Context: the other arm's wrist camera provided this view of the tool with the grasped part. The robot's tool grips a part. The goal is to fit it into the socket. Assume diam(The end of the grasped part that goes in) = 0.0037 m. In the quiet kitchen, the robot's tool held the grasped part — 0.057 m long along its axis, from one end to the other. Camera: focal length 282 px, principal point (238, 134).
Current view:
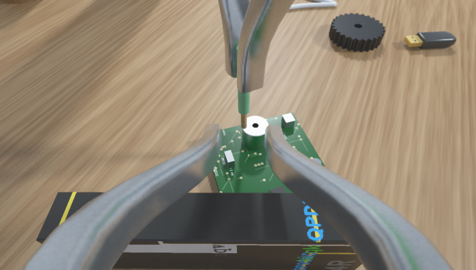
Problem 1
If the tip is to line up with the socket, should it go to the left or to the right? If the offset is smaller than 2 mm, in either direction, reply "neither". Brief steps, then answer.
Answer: Tip at (243, 126), socket at (255, 125)
Gap along the axis ≈ 2.2 mm
Pushed straight in, it lands at (243, 129)
Its miss has a component of 11.4 px to the left
Scale that way ≈ 1.57 px/mm
Offset = 11.4 / 1.57 = 7.3 mm
So: Right

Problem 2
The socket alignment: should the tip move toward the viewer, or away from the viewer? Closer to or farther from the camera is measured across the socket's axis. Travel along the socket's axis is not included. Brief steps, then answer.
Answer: Tip at (243, 126), socket at (255, 125)
Gap along the axis ≈ 2.2 mm
Pushed straight in, it lands at (243, 129)
Its miss has a component of 4.1 px toward the viewer
Scale that way ≈ 1.19 px/mm
Offset = 4.1 / 1.19 = 3.4 mm
So: Away

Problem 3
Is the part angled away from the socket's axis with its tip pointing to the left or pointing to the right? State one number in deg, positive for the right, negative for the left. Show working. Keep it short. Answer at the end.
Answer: Tip at (243, 126)
20 mm back along its center line: (243, 103)
If it were straight, that would be at (244, 104)
The difference has a component of 0.3 px to the left
At about 1.75 px/mm, that's 0.3 / 1.75 = 0.2 mm
Its upper end leans asin(0.2 / 20) = 1° that way, so its tip points to the right
So: 1

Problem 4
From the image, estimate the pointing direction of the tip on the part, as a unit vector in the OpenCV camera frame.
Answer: [0.02, 0.64, 0.77]
